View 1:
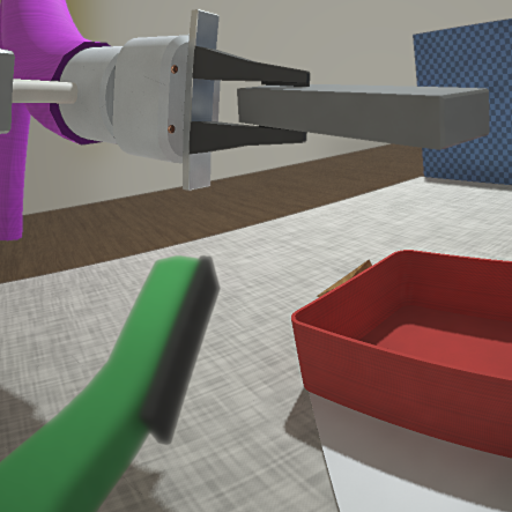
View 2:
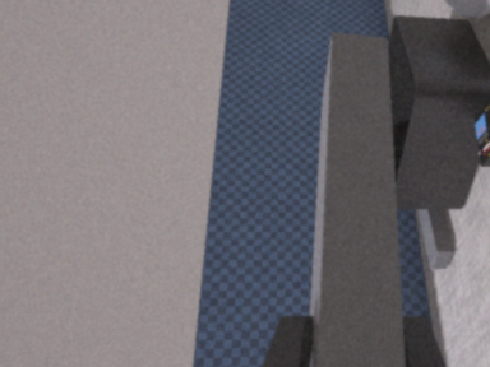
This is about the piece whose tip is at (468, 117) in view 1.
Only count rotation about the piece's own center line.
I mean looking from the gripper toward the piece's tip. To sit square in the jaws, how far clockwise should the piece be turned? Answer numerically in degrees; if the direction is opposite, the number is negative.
-7.8
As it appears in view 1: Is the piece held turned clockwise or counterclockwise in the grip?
Counterclockwise
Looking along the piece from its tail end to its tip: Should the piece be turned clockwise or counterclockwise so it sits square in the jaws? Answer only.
Counterclockwise
